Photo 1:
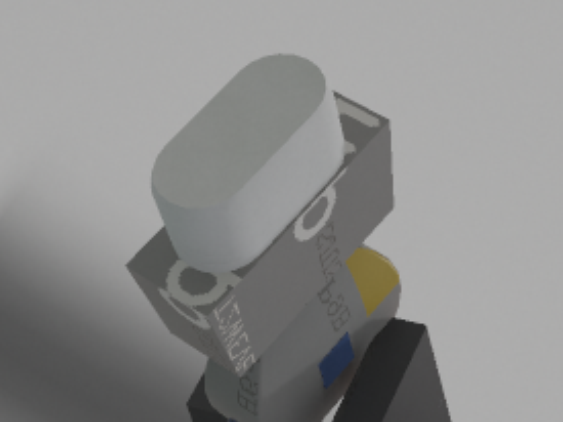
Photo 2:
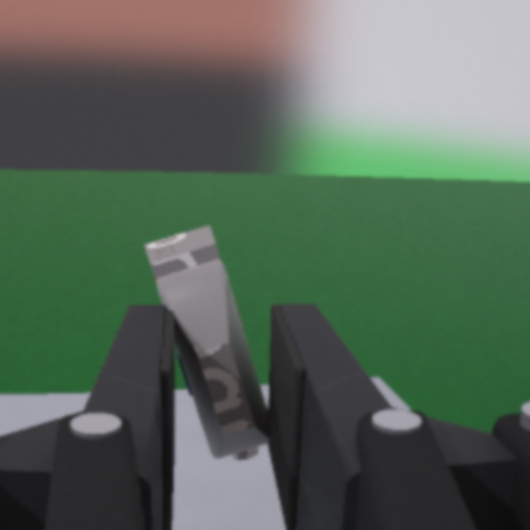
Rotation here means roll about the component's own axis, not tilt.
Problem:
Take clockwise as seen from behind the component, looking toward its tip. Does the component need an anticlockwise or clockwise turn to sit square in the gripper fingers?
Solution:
Clockwise
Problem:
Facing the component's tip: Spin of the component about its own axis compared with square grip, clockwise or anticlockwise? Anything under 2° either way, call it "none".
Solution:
Clockwise
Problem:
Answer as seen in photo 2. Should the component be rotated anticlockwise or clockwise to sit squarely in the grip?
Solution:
Clockwise
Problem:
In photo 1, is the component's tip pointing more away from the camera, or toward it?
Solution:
Toward
